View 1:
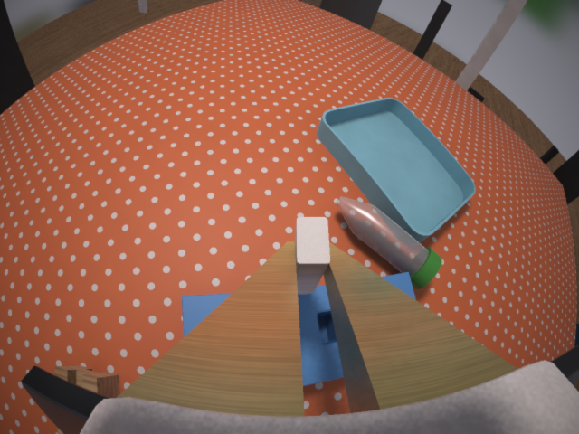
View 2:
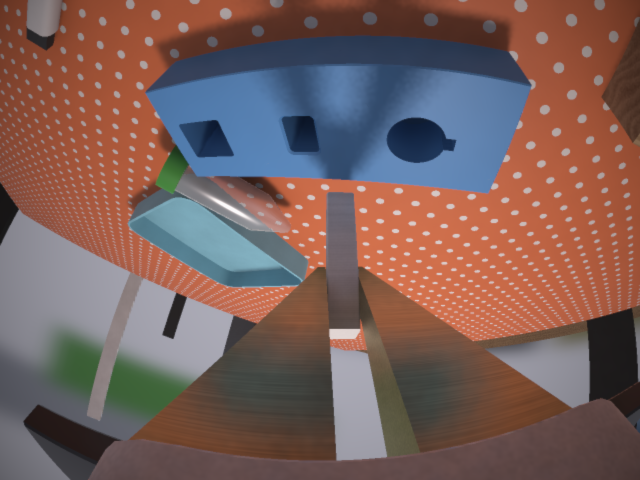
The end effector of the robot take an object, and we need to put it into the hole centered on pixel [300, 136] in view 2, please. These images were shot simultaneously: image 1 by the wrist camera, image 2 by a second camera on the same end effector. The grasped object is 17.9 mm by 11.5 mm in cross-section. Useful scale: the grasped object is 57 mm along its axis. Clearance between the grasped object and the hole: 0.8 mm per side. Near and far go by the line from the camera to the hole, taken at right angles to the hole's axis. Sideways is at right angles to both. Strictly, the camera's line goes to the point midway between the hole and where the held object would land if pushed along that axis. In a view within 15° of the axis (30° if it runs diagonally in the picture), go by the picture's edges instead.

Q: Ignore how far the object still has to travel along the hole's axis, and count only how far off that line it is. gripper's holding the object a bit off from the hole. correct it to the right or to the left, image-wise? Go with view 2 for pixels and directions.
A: to the left
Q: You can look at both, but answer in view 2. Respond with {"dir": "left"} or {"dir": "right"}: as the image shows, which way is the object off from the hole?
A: {"dir": "right"}
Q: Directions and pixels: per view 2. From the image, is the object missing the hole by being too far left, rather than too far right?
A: No
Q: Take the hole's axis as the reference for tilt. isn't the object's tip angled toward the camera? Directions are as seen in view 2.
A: no
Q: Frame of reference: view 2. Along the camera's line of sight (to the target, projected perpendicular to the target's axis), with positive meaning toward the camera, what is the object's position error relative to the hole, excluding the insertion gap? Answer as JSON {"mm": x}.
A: {"mm": -22.8}
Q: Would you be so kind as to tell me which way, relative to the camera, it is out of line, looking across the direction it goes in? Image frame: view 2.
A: Away from the camera
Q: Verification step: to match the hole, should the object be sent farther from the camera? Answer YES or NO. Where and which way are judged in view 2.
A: NO
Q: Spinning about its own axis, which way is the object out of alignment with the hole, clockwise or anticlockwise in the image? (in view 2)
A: It's out clockwise.
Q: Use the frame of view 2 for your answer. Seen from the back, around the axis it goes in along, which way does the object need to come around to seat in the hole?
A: Counterclockwise
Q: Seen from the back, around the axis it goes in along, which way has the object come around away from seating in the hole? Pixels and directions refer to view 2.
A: Clockwise
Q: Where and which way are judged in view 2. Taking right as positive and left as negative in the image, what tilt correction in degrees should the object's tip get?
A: 9.8°
